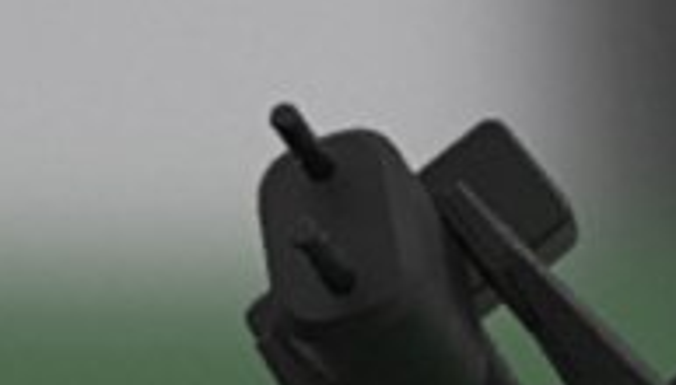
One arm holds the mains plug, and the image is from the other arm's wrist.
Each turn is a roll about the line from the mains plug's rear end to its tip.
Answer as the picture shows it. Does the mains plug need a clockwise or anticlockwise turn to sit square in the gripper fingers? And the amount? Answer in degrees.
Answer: 25° anticlockwise
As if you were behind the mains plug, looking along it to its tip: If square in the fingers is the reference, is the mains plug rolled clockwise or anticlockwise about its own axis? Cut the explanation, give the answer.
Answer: Anticlockwise
